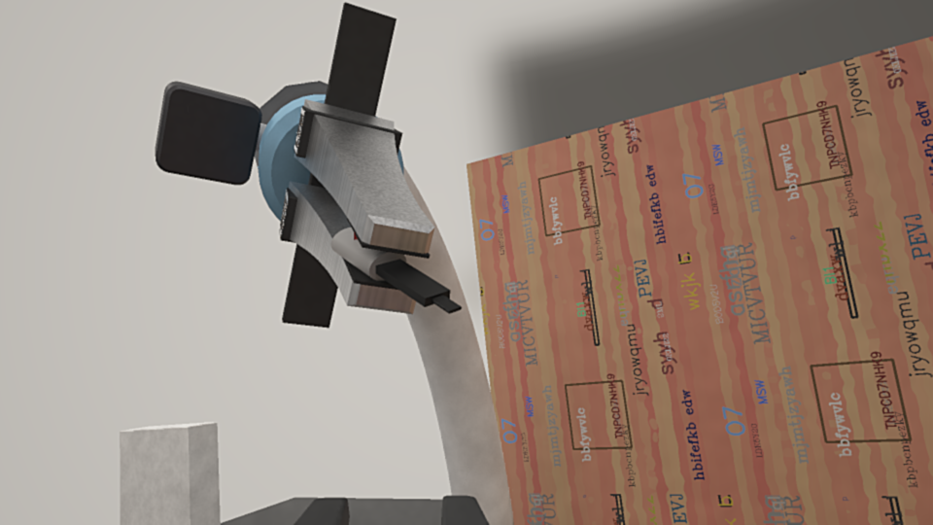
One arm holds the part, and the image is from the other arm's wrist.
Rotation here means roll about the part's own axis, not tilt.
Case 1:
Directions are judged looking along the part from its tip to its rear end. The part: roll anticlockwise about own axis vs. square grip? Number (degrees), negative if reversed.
15.2
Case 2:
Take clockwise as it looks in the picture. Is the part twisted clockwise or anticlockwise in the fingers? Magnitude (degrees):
15.2° anticlockwise
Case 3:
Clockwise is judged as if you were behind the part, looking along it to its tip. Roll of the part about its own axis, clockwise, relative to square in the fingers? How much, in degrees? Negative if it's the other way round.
15.2
